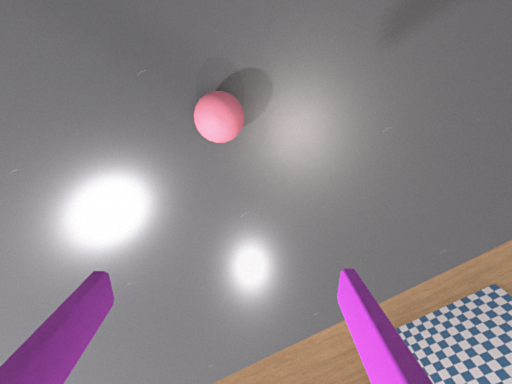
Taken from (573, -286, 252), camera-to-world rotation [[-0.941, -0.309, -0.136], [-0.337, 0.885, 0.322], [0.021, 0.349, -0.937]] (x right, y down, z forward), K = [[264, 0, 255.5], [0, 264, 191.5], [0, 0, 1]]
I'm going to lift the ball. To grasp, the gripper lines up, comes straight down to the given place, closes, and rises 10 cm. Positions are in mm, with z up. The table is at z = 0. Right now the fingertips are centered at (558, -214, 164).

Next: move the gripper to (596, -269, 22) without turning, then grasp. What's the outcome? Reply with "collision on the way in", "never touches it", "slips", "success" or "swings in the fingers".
success

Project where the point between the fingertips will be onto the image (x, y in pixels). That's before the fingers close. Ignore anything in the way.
(216, 104)

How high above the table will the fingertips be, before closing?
22 mm

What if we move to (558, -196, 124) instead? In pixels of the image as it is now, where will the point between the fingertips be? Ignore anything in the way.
(223, 261)

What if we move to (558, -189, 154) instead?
(212, 311)
